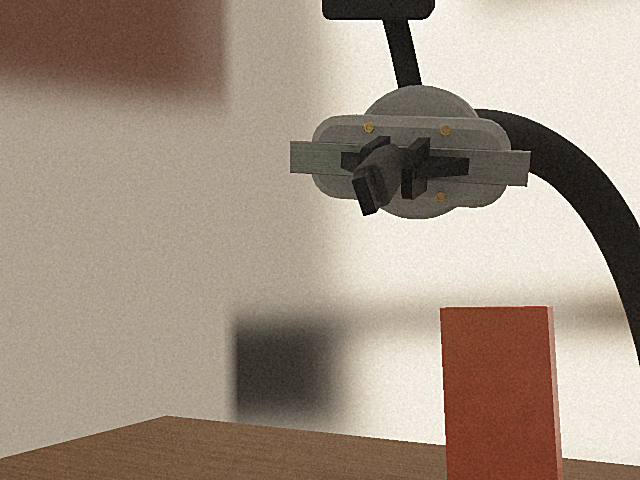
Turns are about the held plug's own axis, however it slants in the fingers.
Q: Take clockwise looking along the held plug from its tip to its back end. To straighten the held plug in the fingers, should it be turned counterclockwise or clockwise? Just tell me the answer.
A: Clockwise

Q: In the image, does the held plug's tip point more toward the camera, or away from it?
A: Toward

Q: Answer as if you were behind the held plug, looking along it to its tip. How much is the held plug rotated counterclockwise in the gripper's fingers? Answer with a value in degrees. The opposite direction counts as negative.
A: -20
